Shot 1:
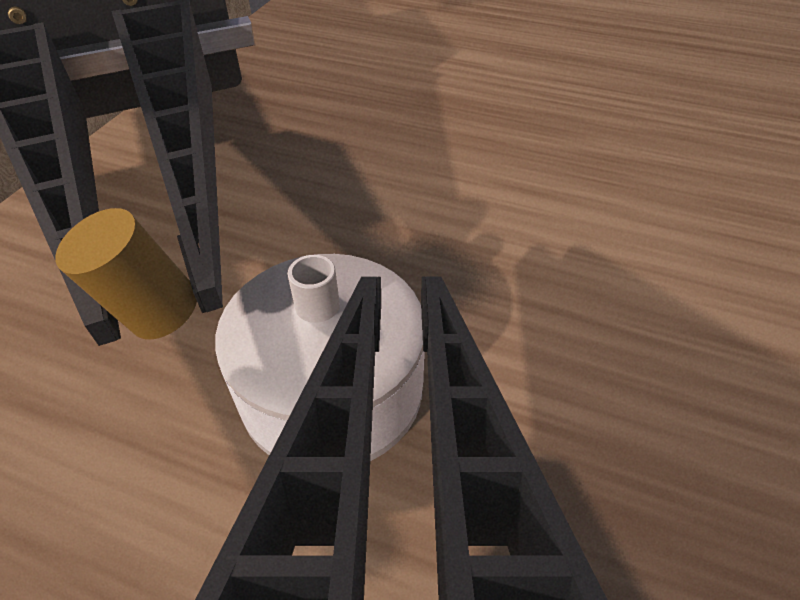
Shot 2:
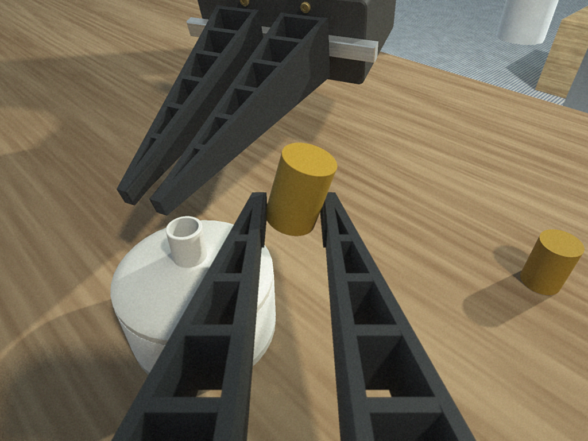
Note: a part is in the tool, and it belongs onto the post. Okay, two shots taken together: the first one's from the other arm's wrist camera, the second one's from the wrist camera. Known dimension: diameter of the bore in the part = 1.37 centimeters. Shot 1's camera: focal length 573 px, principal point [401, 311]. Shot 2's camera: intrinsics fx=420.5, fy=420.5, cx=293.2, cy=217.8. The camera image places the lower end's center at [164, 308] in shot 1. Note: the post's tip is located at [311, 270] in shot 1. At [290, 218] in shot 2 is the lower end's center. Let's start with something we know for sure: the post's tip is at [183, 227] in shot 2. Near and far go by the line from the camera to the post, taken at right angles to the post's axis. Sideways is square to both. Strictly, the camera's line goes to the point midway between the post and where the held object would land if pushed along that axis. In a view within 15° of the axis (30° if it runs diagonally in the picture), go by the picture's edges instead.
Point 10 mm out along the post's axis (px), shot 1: [306, 241]
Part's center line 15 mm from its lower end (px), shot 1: [125, 269]
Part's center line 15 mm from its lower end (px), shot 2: [301, 184]
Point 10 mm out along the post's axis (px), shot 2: [178, 204]
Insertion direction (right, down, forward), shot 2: [0.00, 0.76, 0.64]
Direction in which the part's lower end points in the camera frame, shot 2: [-0.25, 0.74, 0.63]
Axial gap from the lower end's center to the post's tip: 3.1 mm
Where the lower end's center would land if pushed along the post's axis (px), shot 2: [290, 225]
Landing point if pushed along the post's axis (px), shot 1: [168, 317]

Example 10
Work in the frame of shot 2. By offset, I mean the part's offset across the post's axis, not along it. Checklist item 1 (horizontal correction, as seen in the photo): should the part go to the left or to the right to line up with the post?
Left

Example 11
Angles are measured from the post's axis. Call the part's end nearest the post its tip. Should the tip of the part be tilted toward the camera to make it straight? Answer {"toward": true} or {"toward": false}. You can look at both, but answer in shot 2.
{"toward": true}

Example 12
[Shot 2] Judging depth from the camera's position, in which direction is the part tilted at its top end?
Toward the camera's position

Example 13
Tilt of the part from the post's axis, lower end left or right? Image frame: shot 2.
Left

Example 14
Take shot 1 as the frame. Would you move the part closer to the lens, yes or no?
No

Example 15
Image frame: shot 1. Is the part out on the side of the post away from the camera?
No
